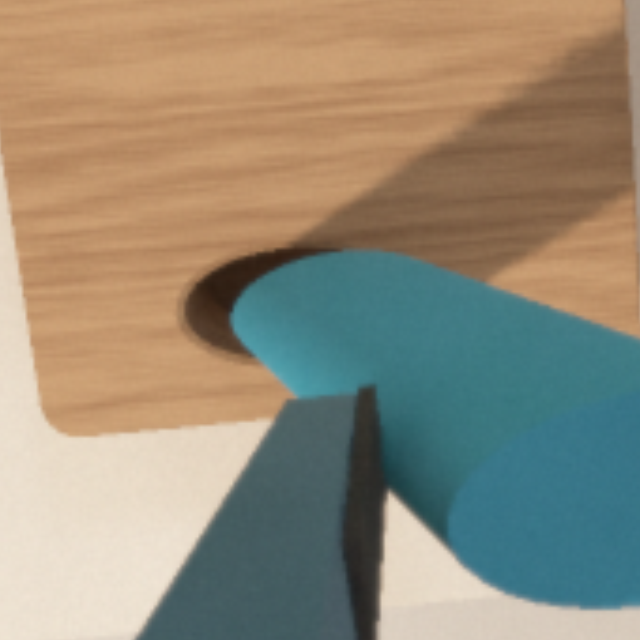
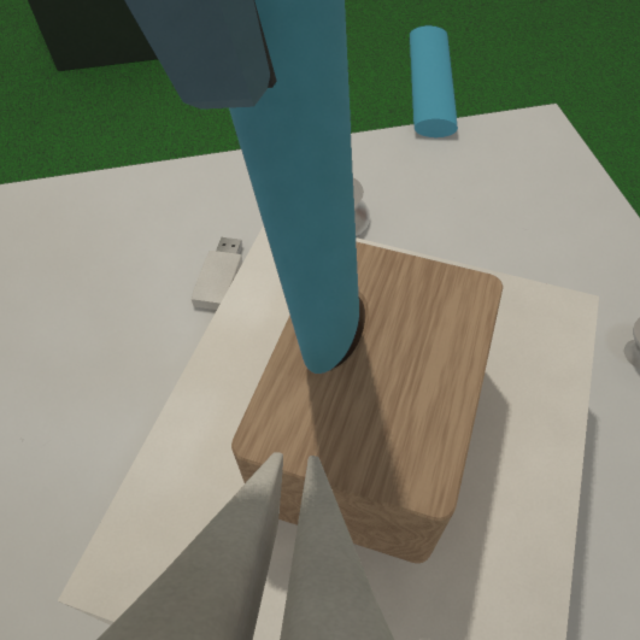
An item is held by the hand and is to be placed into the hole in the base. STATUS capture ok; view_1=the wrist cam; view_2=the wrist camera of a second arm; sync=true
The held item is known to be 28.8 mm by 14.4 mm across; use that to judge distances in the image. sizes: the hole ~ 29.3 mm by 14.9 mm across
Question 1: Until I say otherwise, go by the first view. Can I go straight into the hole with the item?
No. Tilt the item's tail end 10 degrees to the left, pivoting on its tip. Shift the item 6.7 mm to the left and 0.7 mm toward the bottom of the picture. Then slide it straight in.
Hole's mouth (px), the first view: x=292, y=304
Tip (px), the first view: x=343, y=308
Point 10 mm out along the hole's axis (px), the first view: x=290, y=314
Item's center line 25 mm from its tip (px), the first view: x=383, y=331
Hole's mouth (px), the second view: x=337, y=327
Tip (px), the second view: x=330, y=326
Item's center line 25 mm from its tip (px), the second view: x=323, y=281
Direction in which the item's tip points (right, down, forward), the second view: [0.04, 0.40, 0.92]
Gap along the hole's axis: 9.6 mm
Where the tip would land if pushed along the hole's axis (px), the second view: x=330, y=345
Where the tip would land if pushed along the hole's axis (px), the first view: x=342, y=299
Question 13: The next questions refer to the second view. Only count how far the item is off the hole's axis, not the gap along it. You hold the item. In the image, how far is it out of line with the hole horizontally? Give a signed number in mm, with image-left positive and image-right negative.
+2.0 mm
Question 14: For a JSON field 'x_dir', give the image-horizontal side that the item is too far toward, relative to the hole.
left
